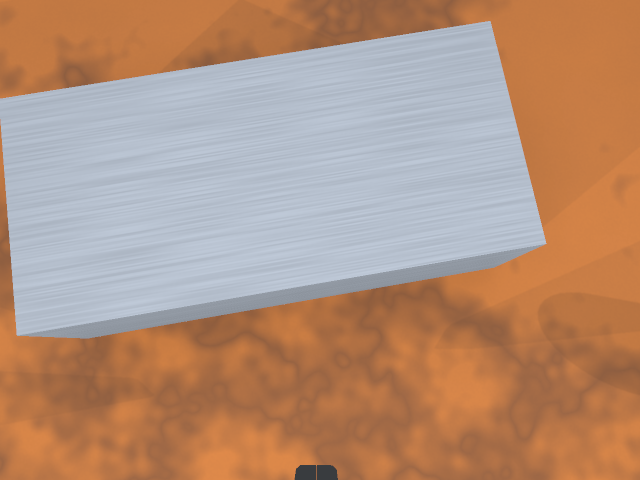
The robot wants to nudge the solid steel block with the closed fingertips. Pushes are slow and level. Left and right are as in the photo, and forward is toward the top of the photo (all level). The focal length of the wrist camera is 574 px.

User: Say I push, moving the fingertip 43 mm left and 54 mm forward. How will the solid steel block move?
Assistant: It slides, and turns clockwise by about 15° (seen from above).

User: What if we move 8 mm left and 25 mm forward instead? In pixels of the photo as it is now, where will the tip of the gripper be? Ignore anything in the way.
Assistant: (285, 367)
